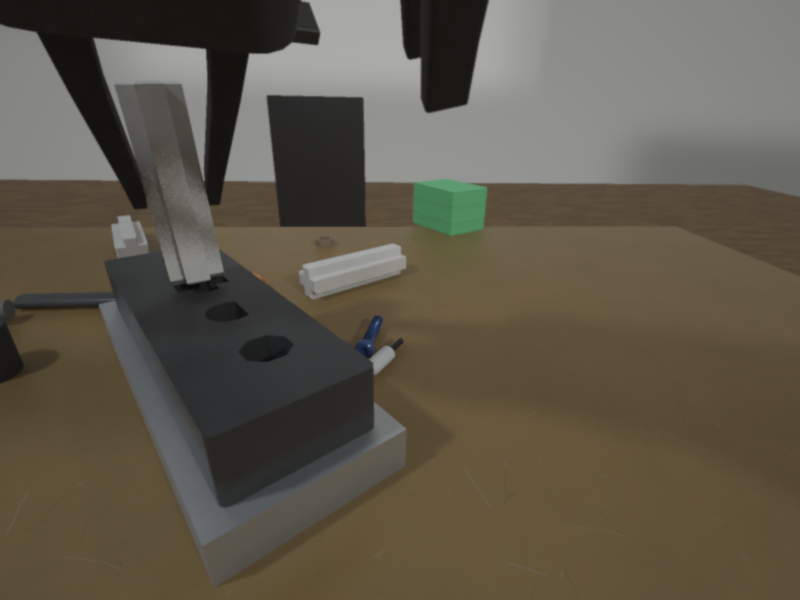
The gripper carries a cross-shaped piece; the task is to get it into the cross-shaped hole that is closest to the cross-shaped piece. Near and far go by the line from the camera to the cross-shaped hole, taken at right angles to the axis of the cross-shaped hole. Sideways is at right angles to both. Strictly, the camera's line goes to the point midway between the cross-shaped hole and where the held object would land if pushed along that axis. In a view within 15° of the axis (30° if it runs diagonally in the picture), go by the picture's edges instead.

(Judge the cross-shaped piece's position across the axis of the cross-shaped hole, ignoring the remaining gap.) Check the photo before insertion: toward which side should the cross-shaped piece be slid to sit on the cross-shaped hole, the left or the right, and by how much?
The right, 1.1 mm
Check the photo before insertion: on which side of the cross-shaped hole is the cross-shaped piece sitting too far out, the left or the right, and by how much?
The left, 1.1 mm
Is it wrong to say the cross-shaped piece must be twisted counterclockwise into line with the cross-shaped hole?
No
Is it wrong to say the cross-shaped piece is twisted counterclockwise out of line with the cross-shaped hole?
Yes
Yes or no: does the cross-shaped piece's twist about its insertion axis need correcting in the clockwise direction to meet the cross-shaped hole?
No
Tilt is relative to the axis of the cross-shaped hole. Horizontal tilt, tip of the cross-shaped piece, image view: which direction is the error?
Right
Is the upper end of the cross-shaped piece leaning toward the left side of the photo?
Yes
